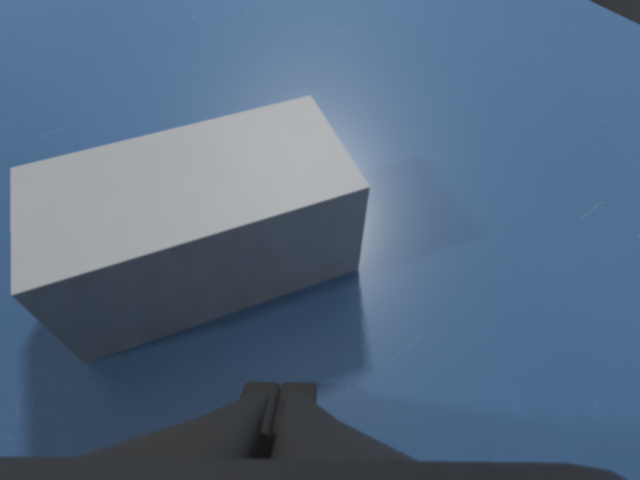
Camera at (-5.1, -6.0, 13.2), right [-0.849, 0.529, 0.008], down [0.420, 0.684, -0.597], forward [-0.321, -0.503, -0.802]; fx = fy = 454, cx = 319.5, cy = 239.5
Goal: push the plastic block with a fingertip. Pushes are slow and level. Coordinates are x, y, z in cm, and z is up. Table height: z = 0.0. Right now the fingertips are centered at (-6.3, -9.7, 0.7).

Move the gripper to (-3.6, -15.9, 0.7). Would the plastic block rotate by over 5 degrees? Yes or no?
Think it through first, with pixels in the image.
The push goes from (280, 400) to (114, 280).
In the image, it goes mostly left.
The center of mass is at (202, 223). Projected to the push's height, it's at (210, 249).
The push's line passes below the center of mass.
Pushing left, below the center of mass, turns it clockwise.
Answer: Yes

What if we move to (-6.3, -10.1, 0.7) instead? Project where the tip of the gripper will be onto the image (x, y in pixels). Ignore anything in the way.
(274, 389)
